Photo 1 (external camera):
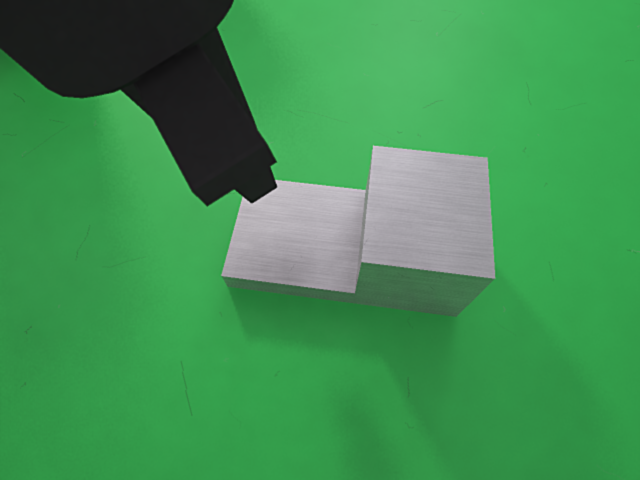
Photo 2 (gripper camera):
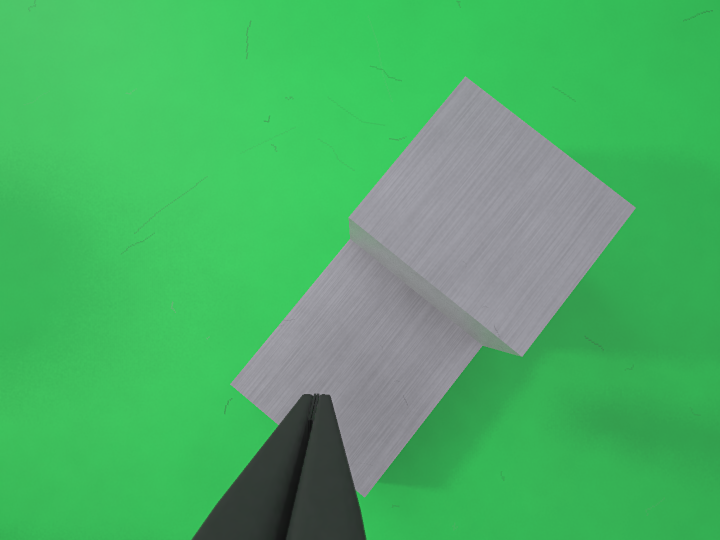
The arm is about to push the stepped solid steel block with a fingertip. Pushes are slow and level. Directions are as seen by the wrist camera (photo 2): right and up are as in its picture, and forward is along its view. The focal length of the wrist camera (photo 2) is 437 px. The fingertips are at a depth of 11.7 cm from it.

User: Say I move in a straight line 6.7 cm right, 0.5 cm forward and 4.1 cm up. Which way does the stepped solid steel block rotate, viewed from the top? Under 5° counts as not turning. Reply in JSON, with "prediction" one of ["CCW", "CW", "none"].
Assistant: {"prediction": "CCW"}

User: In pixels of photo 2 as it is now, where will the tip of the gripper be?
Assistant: [559, 262]

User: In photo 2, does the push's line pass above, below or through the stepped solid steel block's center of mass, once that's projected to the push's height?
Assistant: Below it

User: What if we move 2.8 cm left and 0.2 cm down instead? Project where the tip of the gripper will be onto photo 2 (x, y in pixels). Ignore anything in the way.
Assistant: [210, 423]

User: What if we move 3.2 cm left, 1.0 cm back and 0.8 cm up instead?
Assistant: [180, 399]

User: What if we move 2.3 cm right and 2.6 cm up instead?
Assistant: [402, 319]

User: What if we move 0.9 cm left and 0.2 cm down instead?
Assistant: [281, 423]

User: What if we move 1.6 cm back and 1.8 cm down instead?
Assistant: [309, 518]

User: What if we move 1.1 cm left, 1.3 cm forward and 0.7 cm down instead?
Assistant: [283, 424]

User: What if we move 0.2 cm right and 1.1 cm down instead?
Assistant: [325, 458]

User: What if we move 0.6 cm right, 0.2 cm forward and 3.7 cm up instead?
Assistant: [338, 279]
